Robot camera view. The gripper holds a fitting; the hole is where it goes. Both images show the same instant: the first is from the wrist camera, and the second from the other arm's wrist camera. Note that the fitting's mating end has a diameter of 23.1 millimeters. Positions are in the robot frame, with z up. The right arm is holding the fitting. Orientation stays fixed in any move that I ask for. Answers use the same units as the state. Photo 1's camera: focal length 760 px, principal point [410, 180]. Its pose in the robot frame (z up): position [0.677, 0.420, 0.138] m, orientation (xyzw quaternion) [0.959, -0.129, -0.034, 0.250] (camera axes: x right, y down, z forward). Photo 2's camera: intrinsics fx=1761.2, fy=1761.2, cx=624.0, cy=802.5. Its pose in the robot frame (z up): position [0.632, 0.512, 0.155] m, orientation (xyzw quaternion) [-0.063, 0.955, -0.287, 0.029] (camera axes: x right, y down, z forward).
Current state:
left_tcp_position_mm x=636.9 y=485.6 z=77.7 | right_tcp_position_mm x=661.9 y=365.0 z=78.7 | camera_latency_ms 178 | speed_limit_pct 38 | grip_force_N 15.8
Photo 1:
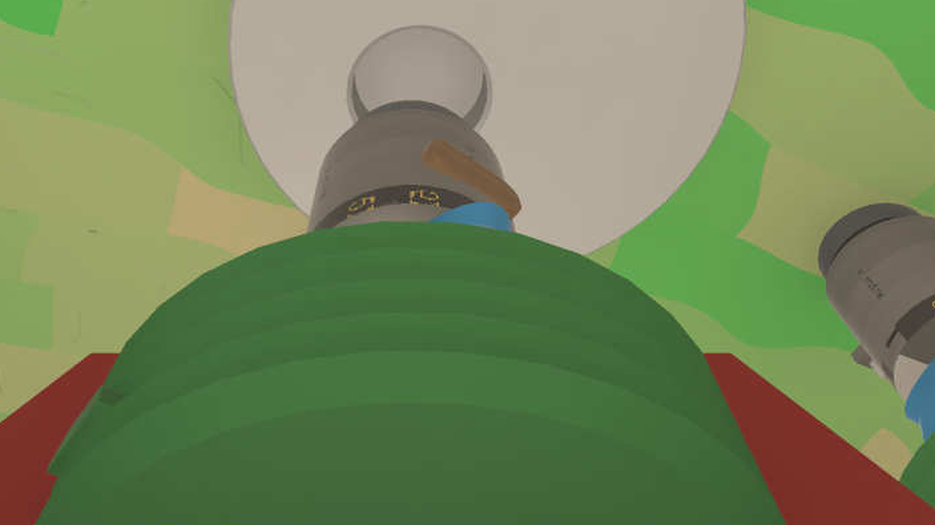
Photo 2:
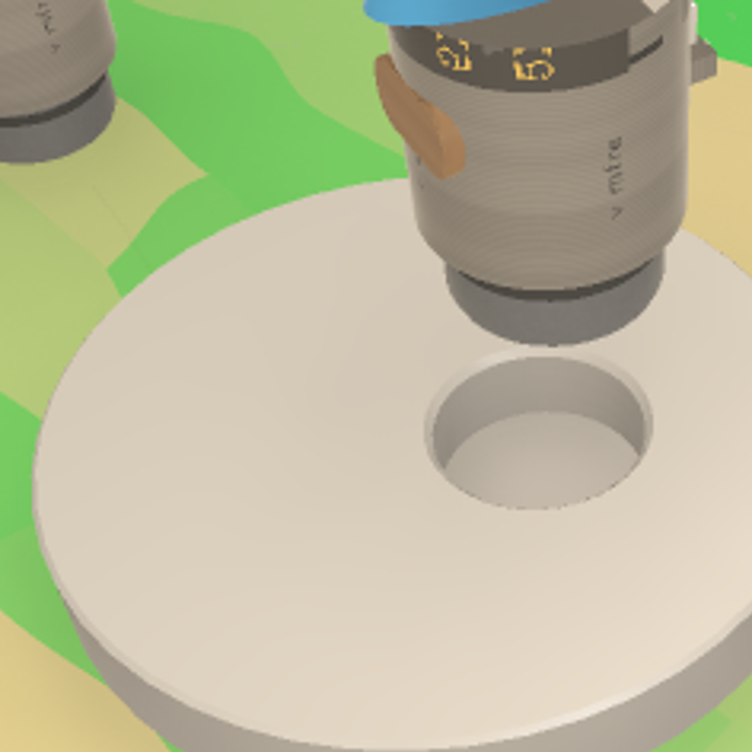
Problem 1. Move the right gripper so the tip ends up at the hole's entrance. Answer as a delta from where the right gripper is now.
x=2.5 y=3.2 z=-18.8
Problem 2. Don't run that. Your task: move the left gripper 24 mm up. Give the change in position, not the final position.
x=0.0 y=0.0 z=24.0
